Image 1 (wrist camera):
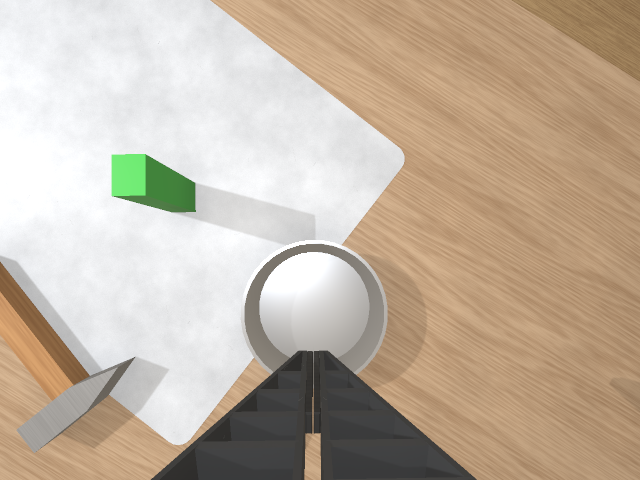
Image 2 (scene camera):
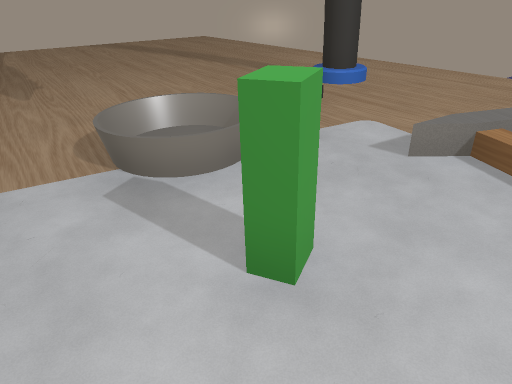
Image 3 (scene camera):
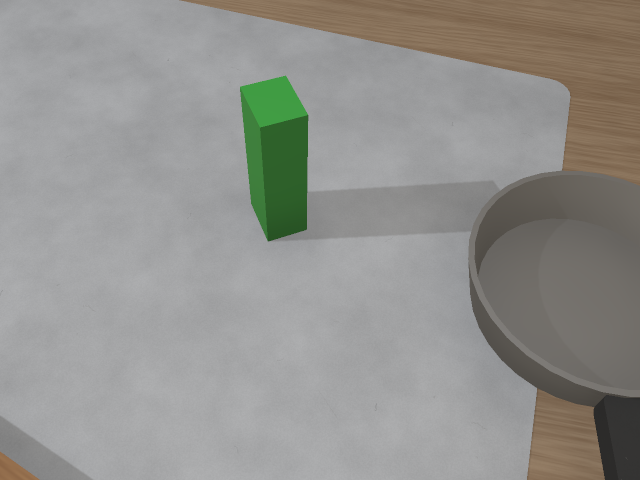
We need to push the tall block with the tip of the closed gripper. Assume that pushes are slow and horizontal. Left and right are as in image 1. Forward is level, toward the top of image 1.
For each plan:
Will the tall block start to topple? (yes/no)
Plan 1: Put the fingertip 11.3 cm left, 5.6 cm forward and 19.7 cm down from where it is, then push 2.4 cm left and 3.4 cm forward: no
